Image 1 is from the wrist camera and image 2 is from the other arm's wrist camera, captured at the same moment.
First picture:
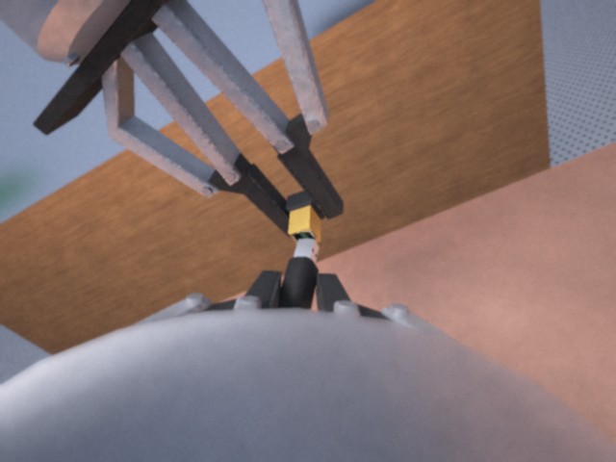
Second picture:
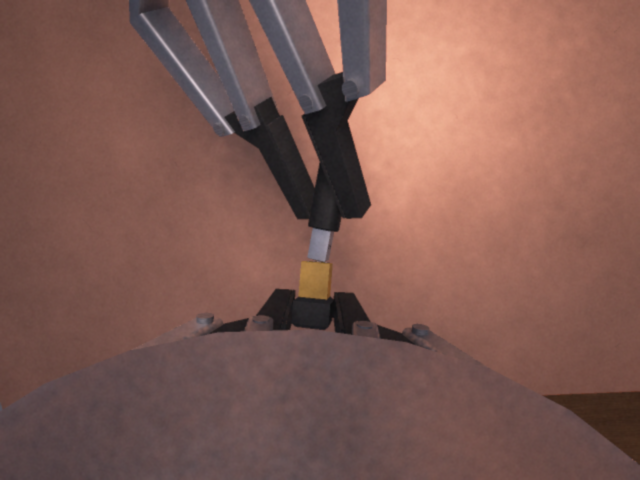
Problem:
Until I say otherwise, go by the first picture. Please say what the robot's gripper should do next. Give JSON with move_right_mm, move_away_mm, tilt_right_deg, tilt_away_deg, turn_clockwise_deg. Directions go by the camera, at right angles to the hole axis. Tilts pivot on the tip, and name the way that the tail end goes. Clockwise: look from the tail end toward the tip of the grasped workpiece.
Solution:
{"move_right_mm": -2.3, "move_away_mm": -3.0, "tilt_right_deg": 9, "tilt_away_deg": 2, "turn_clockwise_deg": -4}

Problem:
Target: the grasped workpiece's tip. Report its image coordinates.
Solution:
[309, 243]

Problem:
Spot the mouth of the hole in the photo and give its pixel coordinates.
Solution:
[304, 237]

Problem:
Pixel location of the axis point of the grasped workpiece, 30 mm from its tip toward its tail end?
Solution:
[294, 303]

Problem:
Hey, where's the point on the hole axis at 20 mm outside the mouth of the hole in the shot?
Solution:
[302, 277]

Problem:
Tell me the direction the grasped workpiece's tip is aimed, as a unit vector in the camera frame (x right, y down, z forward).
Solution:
[0.19, -0.74, 0.64]

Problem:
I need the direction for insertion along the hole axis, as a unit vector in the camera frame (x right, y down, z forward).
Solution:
[0.03, -0.78, 0.62]

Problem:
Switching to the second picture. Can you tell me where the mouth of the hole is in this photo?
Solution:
[317, 261]

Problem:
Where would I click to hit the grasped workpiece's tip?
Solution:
[317, 259]

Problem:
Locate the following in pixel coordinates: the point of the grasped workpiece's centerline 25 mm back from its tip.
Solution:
[329, 196]

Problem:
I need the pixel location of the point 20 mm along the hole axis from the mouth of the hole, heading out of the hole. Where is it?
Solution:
[321, 209]

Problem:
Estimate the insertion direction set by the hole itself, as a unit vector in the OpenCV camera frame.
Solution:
[-0.08, 1.00, -0.05]

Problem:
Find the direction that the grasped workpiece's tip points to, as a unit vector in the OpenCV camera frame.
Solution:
[-0.18, 0.98, 0.07]

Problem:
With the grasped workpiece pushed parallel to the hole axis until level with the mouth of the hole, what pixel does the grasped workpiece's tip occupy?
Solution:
[317, 261]

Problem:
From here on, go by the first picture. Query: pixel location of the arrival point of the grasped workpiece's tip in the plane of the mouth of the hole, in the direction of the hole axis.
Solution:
[309, 242]

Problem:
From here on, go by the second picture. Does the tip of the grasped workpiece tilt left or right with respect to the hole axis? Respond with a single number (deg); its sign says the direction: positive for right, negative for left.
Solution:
-6

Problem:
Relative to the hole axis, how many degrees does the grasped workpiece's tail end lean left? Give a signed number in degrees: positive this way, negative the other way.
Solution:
-6

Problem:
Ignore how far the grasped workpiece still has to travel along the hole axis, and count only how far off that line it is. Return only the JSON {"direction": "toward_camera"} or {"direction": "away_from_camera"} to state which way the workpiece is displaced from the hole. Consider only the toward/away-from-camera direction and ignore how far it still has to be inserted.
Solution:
{"direction": "away_from_camera"}

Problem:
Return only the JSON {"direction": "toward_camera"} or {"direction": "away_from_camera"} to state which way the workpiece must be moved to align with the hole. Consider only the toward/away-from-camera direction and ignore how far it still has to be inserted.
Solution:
{"direction": "toward_camera"}
